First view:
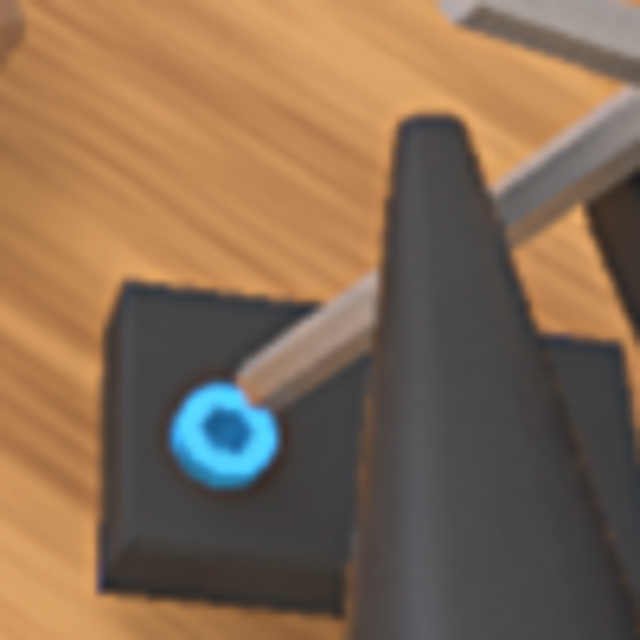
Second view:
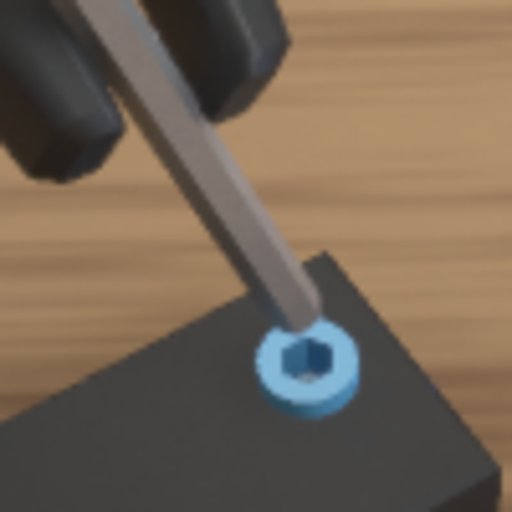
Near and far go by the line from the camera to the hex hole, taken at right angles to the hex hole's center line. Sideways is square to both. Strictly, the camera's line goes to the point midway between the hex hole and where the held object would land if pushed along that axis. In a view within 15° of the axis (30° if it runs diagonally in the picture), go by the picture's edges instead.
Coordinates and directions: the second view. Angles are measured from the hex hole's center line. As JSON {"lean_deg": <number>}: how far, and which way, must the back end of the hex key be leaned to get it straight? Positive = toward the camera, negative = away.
{"lean_deg": -5}
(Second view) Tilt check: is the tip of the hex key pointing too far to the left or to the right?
right
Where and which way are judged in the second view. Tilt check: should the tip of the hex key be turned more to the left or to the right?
left
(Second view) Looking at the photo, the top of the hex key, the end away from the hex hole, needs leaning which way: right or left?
right
